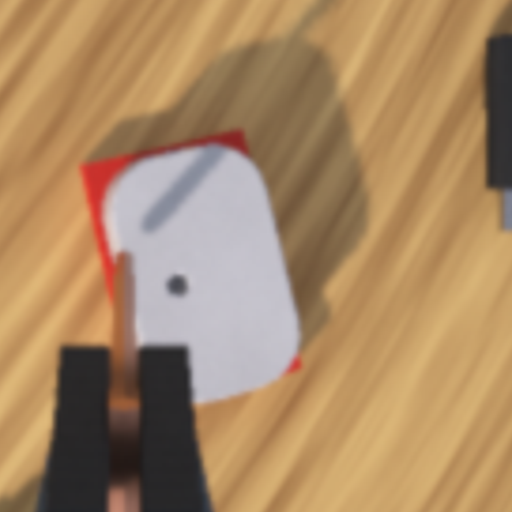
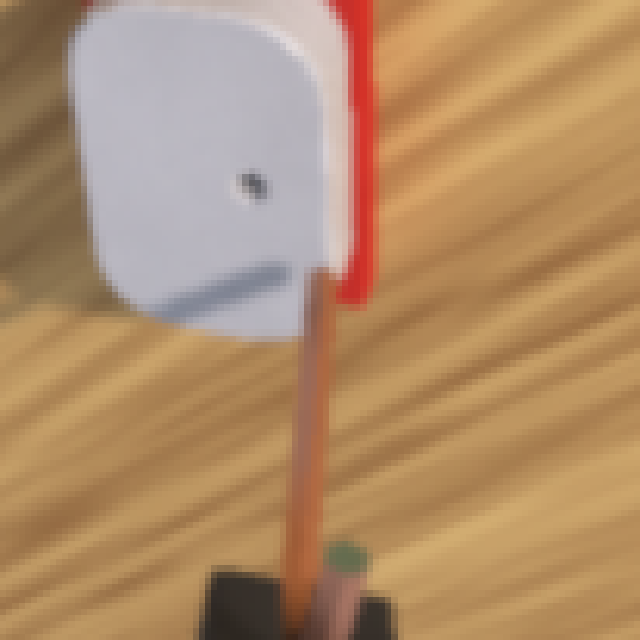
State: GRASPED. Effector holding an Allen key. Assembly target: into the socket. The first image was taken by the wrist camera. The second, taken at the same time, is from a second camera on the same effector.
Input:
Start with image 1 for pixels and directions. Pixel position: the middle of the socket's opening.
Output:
(178, 284)
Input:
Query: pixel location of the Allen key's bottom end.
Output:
(124, 258)
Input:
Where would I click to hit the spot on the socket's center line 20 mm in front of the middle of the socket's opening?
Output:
(206, 294)
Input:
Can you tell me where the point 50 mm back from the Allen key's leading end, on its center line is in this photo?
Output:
(124, 358)
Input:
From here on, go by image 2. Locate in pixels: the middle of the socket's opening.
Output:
(250, 189)
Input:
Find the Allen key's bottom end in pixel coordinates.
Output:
(321, 279)
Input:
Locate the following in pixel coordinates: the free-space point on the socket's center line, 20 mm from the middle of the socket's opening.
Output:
(195, 314)
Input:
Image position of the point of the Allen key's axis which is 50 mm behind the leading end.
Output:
(296, 599)
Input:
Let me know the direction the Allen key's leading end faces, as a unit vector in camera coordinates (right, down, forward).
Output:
[0.09, -0.62, 0.78]
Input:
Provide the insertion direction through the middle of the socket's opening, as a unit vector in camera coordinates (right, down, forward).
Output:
[0.29, -0.72, 0.63]
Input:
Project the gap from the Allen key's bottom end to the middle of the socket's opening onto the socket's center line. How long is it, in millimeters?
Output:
4.5 mm
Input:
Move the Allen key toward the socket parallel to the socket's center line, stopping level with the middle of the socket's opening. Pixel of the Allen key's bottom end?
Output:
(332, 252)
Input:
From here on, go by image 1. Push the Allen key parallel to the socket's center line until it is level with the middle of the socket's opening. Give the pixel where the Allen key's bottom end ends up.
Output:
(119, 257)
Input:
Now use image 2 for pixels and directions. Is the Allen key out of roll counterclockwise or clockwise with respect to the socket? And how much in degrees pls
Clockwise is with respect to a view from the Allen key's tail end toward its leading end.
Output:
Unclear from this view: probably between 44.0° clockwise and 1.0° clockwise. A closer look or another angle would help.
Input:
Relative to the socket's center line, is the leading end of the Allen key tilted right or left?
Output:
Left
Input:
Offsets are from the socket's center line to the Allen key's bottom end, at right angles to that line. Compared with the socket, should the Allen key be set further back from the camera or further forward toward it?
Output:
Further forward
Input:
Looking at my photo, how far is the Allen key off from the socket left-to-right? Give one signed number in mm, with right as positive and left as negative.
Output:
+10.9 mm
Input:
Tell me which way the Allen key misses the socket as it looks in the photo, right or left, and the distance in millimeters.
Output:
Right, 10.9 millimeters
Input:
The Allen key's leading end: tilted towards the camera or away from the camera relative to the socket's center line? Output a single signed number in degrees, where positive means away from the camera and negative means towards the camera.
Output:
13.1
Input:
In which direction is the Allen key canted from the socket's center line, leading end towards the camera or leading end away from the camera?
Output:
Away
